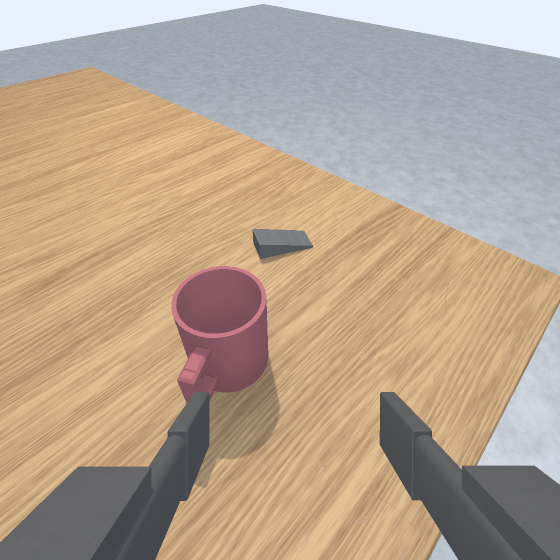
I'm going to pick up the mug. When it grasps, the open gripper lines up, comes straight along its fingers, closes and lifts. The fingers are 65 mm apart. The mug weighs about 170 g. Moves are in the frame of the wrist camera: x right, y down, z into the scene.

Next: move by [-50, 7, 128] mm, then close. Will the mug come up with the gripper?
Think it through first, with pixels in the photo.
Open fingertips: [176, 360] and [264, 360]
Their height above the table: 47 mm
Way in: clear.
The fingers overlap it by 33 mm from their tips.
Width at the pads: 41 mm
Once gripped, the pads press on it head-on.
Weight: about 170 g
Center of mass: [222, 340]
The pads can hold that.
Answer: Yes

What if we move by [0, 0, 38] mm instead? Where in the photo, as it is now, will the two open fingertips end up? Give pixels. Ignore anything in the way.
[225, 388] and [357, 388]

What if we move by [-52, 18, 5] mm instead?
[81, 458] and [245, 458]

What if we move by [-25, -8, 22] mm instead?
[162, 381] and [308, 381]

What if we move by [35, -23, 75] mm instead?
[294, 330] and [403, 330]
